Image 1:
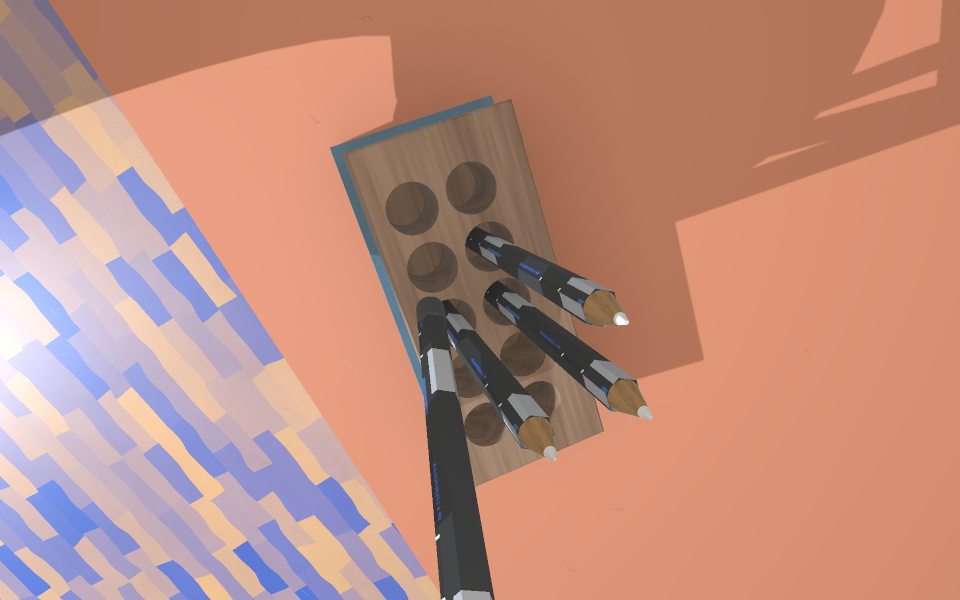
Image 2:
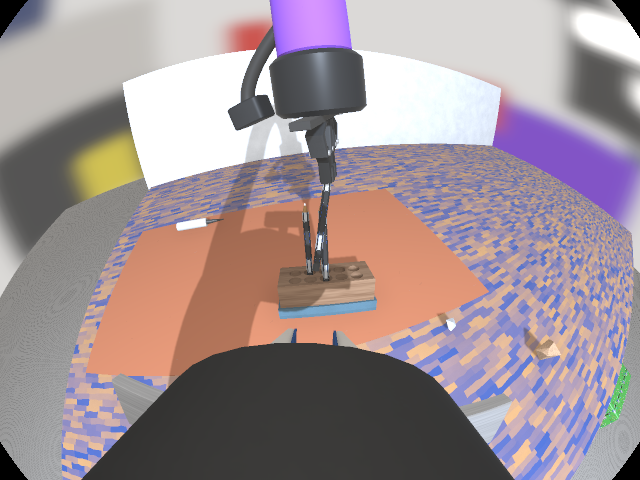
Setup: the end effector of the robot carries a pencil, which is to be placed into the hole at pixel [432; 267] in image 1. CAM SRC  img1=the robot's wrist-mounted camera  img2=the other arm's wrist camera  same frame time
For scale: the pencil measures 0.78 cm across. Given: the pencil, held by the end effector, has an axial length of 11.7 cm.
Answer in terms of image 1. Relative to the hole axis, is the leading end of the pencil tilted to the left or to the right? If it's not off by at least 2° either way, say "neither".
right
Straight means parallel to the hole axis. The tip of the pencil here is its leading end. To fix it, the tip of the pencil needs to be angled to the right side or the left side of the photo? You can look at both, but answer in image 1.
It needs to be angled to the left side.
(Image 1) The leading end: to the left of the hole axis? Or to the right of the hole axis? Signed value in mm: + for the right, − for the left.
-3.6
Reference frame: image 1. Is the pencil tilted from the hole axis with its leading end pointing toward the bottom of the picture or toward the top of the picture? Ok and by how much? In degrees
up, 11°
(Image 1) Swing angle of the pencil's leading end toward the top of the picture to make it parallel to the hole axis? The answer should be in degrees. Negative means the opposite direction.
-11
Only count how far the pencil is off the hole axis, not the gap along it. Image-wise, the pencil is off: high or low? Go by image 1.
Low
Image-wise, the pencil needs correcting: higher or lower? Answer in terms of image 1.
Higher
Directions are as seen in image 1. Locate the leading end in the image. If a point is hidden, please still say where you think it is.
(429, 307)
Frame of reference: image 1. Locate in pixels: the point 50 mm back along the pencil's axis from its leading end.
(443, 412)
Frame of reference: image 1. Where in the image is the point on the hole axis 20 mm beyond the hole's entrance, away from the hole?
(445, 280)
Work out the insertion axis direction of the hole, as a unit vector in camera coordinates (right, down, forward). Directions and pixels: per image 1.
[-0.24, -0.23, 0.94]
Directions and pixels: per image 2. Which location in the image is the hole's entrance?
(310, 279)
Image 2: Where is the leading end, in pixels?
(315, 270)
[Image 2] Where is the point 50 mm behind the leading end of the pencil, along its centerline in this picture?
(320, 231)
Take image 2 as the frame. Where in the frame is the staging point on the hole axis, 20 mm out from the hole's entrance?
(309, 264)
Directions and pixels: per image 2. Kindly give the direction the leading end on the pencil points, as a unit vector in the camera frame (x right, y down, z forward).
[-0.11, 0.87, 0.49]
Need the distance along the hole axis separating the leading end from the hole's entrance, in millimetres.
15.3 mm
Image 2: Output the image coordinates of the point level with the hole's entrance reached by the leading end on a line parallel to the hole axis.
(316, 281)
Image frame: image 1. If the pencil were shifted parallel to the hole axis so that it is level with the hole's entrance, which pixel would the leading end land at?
(421, 295)
